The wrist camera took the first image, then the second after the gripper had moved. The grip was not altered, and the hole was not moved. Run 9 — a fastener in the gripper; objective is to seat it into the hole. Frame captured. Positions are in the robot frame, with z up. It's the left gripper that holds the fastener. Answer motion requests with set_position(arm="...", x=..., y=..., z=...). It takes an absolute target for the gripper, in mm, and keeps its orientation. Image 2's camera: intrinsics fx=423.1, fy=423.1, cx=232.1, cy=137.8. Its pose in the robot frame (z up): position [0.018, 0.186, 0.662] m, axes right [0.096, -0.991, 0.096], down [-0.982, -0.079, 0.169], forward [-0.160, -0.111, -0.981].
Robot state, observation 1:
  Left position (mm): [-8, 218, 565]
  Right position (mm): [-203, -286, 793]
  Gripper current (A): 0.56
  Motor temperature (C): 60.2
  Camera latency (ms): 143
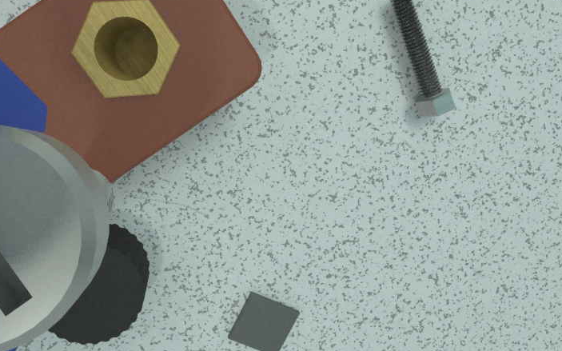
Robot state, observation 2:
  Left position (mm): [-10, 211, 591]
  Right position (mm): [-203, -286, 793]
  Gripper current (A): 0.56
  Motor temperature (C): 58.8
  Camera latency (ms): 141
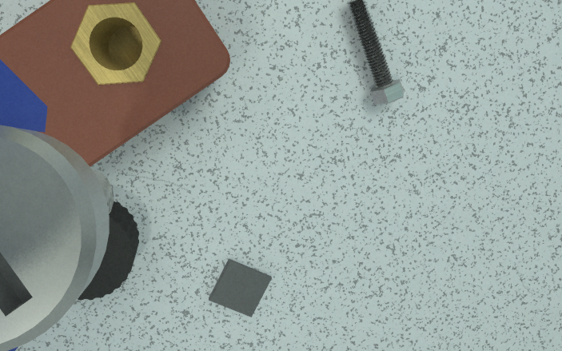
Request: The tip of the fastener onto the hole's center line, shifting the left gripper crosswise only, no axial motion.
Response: set_position(arm="left", x=32, y=211, z=591)
